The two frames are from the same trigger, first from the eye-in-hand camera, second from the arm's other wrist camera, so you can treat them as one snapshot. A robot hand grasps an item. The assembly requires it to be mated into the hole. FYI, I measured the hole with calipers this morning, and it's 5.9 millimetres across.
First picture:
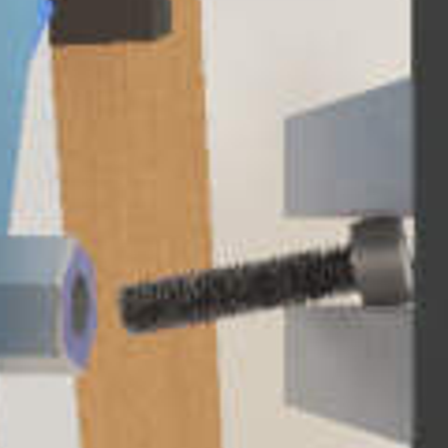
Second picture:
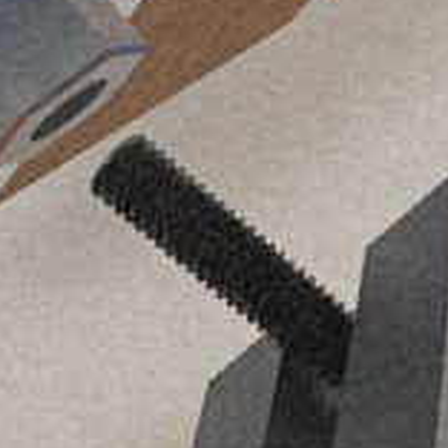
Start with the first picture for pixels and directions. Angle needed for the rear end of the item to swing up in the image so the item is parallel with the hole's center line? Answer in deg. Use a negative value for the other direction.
-11

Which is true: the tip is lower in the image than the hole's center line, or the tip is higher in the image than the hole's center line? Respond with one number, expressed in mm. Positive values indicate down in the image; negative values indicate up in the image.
0.4

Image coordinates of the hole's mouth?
(79, 306)

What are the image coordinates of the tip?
(125, 311)

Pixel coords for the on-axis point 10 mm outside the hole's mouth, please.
(190, 307)

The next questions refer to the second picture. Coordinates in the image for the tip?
(116, 162)

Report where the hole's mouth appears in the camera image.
(68, 110)

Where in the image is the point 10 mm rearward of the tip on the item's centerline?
(241, 266)

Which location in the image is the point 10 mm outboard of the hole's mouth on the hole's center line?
(180, 235)

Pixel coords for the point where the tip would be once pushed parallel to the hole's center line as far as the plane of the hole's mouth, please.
(71, 111)

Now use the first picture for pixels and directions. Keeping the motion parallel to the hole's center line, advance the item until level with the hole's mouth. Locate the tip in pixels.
(81, 310)
